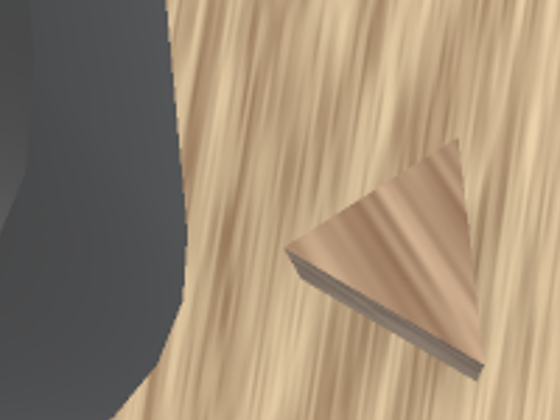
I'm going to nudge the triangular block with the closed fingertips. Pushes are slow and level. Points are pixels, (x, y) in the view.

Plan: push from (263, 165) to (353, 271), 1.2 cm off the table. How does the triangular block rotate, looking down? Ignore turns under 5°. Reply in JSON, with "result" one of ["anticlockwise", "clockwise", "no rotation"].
{"result": "anticlockwise"}
